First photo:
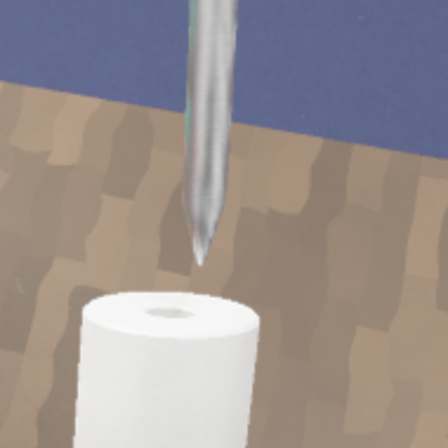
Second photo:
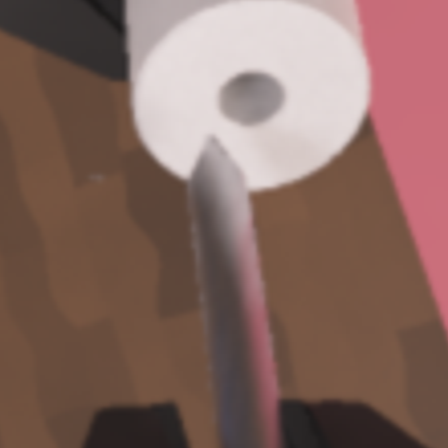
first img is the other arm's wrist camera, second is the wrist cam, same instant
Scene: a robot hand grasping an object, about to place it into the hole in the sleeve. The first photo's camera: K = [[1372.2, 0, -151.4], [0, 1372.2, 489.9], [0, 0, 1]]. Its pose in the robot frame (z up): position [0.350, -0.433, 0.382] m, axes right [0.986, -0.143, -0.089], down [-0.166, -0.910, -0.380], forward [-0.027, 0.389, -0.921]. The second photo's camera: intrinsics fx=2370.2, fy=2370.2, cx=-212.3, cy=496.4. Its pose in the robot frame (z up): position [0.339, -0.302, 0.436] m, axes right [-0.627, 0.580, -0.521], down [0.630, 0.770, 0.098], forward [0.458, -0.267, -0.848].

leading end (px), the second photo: (210, 137)
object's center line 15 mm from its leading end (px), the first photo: (207, 125)
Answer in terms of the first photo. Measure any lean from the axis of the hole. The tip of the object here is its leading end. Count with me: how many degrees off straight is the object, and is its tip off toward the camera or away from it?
4 degrees, away from the camera.
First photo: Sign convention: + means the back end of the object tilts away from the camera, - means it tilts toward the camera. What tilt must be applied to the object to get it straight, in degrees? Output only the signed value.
+4
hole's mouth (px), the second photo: (251, 100)
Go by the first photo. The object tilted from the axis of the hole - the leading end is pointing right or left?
right
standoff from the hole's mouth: 6 mm
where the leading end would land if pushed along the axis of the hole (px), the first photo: (195, 319)
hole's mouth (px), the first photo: (170, 311)
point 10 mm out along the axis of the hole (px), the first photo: (178, 223)
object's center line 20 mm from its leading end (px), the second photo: (229, 277)
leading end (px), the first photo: (200, 264)
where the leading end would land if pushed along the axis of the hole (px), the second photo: (205, 92)
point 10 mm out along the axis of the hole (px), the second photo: (260, 173)
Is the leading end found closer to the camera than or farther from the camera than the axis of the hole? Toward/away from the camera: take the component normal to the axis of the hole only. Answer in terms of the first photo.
closer
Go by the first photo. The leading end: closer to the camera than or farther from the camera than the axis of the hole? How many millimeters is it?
3 mm closer
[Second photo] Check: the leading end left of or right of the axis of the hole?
left
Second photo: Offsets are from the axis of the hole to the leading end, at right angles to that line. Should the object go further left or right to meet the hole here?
right
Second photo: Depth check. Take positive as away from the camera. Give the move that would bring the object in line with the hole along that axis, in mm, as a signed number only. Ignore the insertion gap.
+2
